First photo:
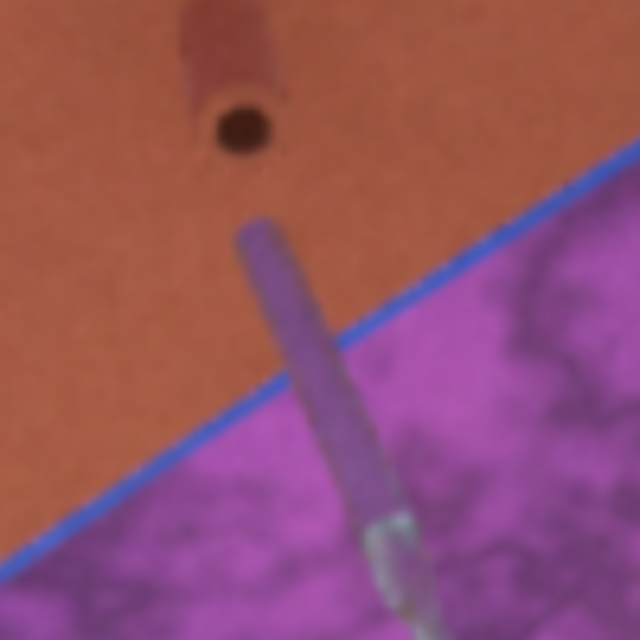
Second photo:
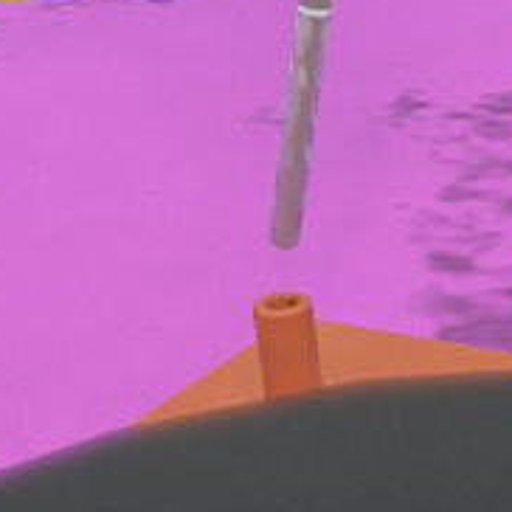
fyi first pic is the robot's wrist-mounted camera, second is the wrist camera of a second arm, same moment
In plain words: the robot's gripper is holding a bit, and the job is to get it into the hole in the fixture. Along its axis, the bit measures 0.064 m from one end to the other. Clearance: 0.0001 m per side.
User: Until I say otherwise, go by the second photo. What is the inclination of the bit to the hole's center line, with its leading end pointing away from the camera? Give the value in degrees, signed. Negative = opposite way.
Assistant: 8
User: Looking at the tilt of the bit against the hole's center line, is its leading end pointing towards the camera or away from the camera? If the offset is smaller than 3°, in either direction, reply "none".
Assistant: Away
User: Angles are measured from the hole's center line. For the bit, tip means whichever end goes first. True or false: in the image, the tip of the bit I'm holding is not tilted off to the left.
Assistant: False
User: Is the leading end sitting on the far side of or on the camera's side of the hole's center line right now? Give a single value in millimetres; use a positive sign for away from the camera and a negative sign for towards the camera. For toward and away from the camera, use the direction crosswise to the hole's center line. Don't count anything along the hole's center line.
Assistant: -3.4
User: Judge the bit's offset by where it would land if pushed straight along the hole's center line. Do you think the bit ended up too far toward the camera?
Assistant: Yes
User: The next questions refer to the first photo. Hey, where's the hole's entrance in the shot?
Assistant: x=244, y=132
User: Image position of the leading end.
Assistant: x=257, y=236
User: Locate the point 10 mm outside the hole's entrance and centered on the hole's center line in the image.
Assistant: x=258, y=198
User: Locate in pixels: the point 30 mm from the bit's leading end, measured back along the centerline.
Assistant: x=399, y=558
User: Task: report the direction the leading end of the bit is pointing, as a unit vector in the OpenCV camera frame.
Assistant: [-0.27, -0.76, 0.59]
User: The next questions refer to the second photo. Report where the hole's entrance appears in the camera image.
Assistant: x=281, y=301
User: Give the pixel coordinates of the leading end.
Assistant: x=283, y=242
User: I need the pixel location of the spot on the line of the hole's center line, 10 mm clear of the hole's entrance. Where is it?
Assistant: x=271, y=222
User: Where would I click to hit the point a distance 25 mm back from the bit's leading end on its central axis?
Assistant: x=310, y=38
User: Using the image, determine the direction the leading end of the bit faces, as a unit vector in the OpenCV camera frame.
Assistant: [-0.07, 0.89, 0.45]
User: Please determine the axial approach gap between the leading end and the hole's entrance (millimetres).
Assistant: 8.6 mm
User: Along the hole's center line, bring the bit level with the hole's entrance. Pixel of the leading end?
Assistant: x=292, y=311
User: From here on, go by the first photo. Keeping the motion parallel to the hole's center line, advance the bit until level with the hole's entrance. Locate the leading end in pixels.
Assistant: x=246, y=179
